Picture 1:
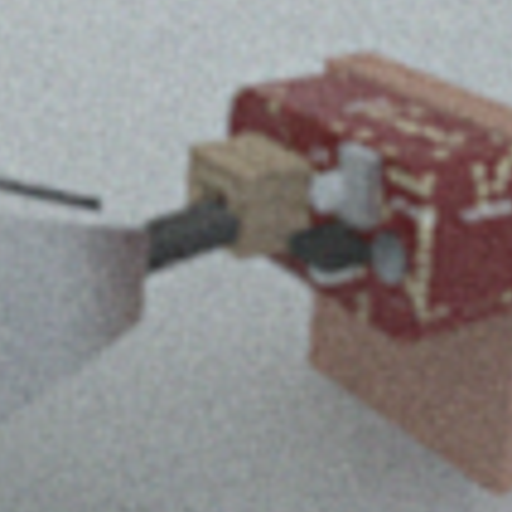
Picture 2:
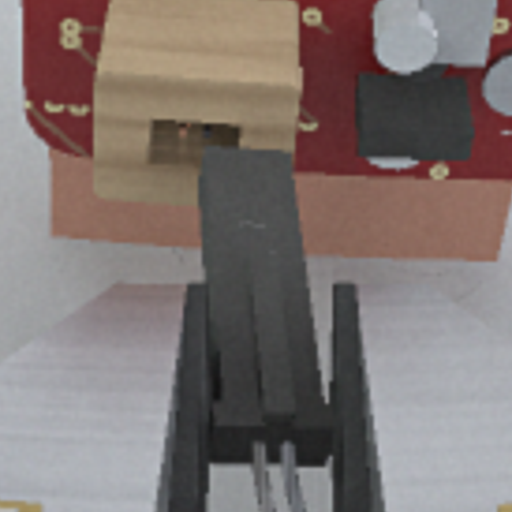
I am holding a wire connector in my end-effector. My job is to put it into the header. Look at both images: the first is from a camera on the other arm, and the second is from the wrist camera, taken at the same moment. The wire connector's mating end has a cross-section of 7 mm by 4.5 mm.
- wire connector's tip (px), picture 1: (225, 220)
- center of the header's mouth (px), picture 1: (214, 202)
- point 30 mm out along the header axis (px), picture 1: (36, 238)
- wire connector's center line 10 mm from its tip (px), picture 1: (171, 239)
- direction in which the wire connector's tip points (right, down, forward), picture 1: [0.85, -0.23, 0.48]
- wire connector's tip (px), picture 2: (243, 165)
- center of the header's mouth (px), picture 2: (193, 144)
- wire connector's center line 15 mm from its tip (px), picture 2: (257, 304)
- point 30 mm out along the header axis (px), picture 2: (169, 428)
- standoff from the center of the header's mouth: 1 mm
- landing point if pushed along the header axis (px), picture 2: (243, 160)
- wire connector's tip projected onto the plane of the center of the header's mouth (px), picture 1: (228, 219)
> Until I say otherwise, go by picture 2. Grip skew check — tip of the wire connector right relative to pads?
no
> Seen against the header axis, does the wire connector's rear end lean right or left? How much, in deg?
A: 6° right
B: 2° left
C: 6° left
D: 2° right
A
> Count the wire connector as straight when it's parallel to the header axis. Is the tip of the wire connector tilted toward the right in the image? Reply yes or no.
no
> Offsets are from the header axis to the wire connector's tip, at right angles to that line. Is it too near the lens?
No
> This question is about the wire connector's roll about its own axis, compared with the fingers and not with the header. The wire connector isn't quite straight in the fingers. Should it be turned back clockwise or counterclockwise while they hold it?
It should be turned back counterclockwise, 9 degrees.
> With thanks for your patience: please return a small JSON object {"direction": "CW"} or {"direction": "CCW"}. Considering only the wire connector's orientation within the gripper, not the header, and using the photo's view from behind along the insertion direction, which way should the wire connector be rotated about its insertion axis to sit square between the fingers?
{"direction": "CCW"}
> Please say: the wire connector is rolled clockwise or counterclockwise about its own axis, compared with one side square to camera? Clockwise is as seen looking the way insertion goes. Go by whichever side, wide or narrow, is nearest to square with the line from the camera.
clockwise
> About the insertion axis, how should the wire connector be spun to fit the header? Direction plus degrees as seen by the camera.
CCW 5°
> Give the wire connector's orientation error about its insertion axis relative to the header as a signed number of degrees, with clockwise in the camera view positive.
5°
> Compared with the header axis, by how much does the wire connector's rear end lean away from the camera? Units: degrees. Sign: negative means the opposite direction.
+4
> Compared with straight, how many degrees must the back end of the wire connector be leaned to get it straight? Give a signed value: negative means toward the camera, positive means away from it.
-4°
